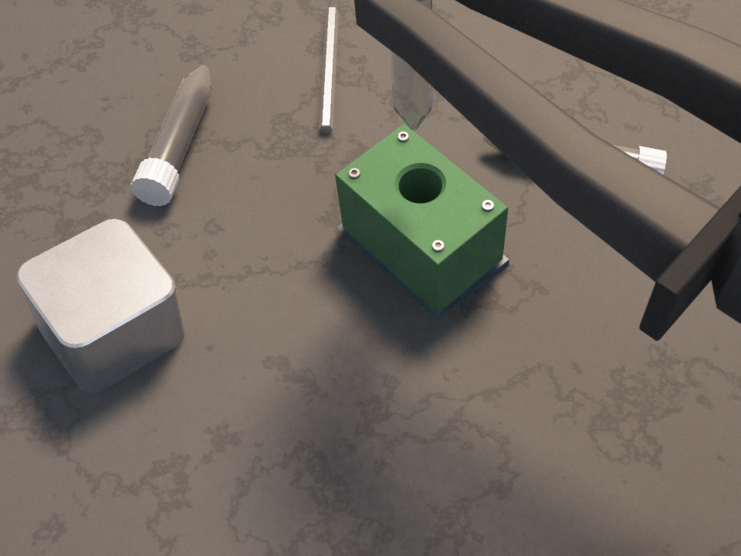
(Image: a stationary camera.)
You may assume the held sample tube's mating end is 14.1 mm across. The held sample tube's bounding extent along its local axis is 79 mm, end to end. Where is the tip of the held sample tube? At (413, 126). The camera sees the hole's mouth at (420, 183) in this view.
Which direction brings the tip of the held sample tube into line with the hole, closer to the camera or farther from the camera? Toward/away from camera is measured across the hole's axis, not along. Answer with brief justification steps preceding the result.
Tip at (413, 126), hole at (420, 183)
Gap along the axis ≈ 28.4 mm
Pushed straight in, it lands at (415, 173)
Its miss has a component of 9.9 px farther from the camera
Scale that way ≈ 2.06 px/mm
Offset = 9.9 / 2.06 = 4.8 mm
Answer: closer
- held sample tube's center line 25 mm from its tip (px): (412, 79)
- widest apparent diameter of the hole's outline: 44 px
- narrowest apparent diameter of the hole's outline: 35 px
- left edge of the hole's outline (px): (398, 184)
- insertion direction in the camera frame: [0.06, 0.52, 0.85]
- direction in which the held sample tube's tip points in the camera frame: [0.06, 0.52, 0.85]
